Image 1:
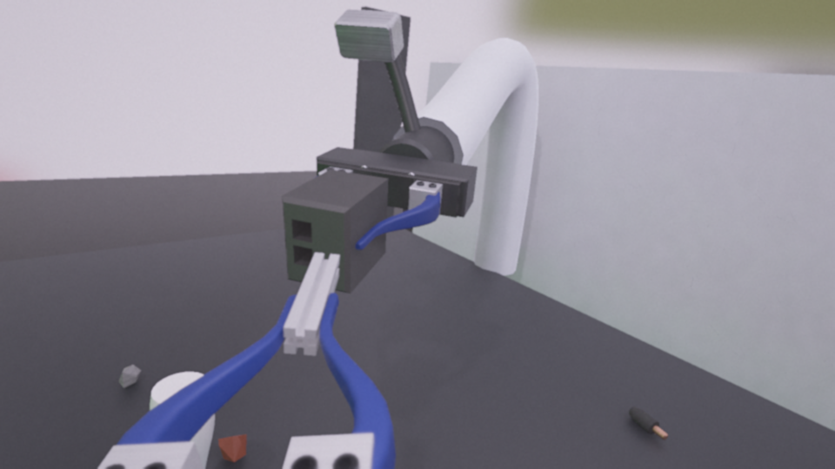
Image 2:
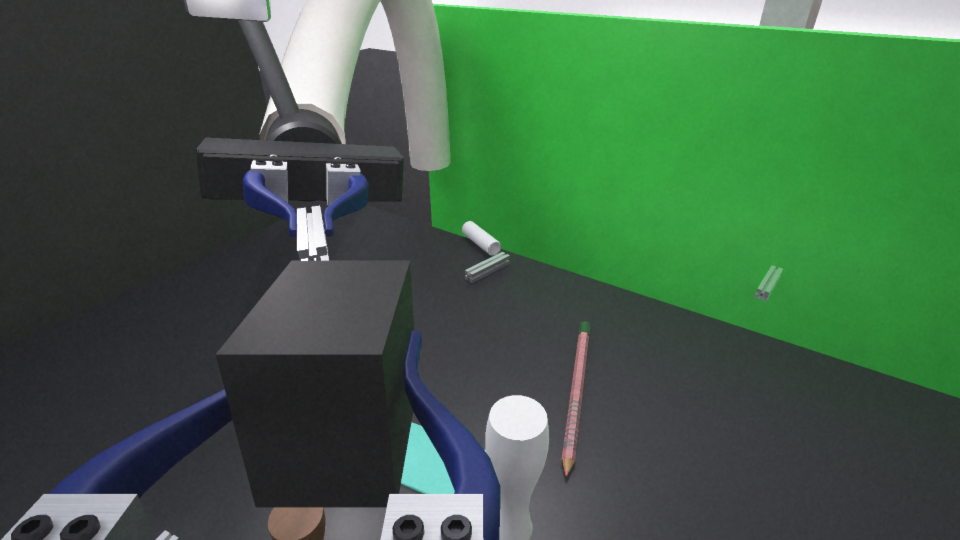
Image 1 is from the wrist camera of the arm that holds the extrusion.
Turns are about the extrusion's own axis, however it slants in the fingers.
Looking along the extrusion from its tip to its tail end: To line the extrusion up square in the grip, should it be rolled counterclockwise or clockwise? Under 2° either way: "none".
clockwise
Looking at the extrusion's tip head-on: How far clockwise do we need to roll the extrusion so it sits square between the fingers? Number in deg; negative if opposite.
+9
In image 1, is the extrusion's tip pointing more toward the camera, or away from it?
away
